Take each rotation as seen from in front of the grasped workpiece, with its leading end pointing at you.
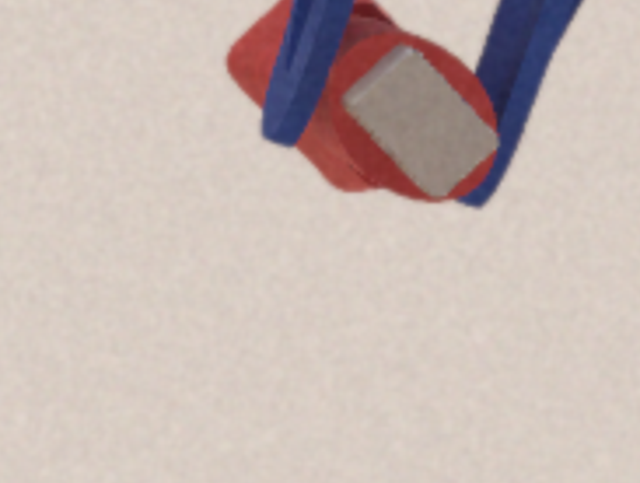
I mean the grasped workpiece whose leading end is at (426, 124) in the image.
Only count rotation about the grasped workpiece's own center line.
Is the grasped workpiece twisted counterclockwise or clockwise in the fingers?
clockwise
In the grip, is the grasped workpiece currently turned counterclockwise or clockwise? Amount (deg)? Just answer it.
28° clockwise
